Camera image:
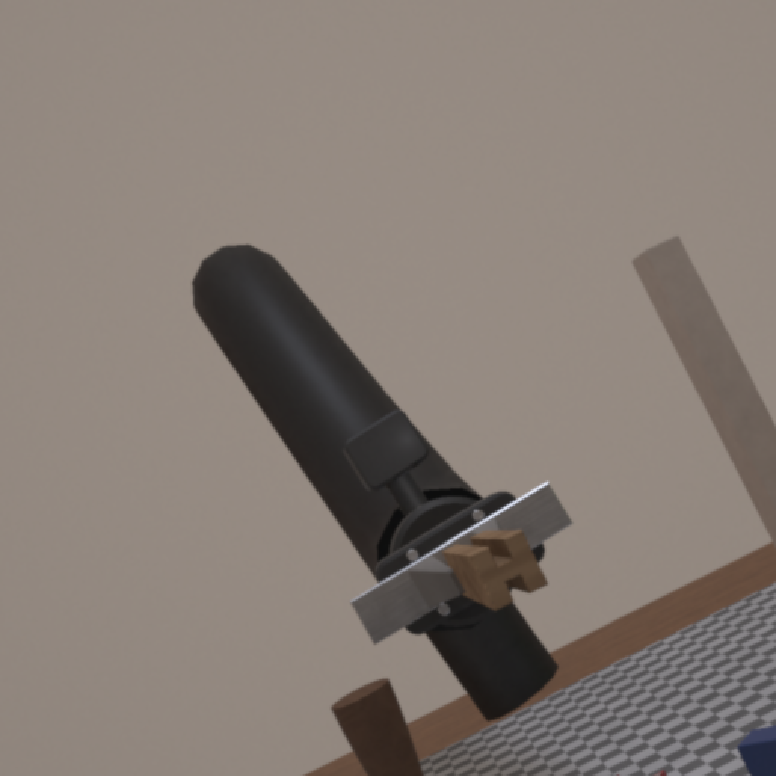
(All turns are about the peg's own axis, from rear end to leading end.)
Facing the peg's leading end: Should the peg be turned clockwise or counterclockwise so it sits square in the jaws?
Counterclockwise
